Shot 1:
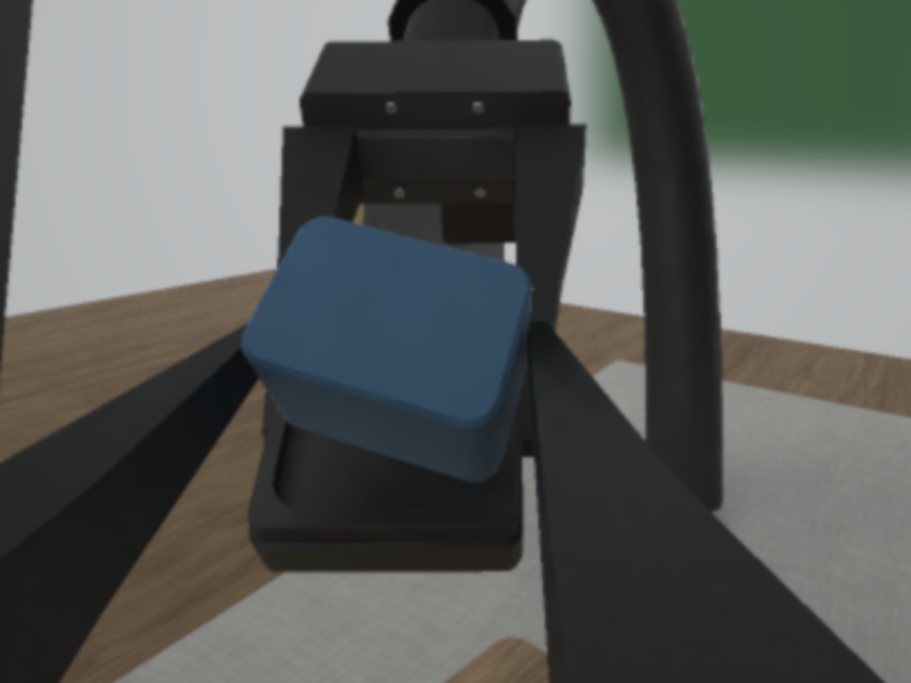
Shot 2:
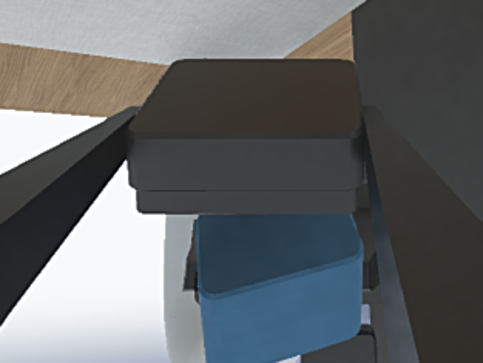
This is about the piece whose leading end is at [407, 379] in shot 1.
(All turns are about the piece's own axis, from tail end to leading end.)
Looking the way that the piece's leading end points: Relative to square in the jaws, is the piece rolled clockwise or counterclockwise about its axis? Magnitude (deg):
clockwise, 16 deg
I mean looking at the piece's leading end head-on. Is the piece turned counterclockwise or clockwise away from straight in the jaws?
counterclockwise
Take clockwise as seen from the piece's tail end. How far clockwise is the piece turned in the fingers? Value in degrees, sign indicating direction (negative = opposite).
16
